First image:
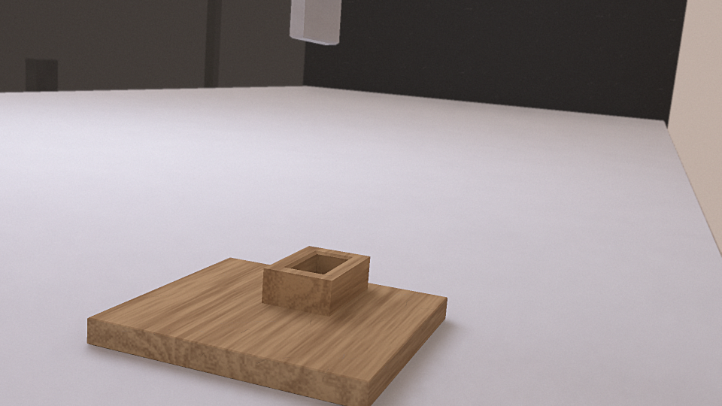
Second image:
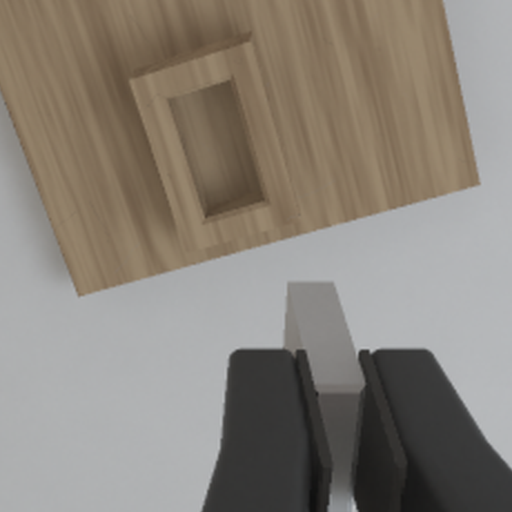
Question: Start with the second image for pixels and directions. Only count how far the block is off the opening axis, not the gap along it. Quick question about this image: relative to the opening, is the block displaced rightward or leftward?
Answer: It's displaced rightward.
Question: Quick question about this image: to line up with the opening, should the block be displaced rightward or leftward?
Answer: It should be displaced leftward.
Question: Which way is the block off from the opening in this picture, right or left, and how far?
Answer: Right, 15.6 mm
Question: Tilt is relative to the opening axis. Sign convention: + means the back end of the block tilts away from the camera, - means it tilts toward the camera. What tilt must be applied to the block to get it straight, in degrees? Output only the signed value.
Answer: -4.3
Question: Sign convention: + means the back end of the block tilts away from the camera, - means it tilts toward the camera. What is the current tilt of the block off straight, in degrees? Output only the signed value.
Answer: +4.3
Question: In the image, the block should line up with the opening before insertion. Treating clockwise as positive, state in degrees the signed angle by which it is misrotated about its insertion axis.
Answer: +18.3°
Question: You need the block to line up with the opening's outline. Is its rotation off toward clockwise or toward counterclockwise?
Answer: It's off toward clockwise.
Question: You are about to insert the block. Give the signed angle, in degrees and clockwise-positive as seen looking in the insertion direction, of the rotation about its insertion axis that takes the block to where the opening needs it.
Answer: -18.3°
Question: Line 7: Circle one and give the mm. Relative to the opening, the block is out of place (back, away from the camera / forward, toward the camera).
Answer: Back, away from the camera, 7.4 mm
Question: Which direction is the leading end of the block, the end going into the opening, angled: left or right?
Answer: left
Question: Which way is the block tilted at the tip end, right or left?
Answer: Left
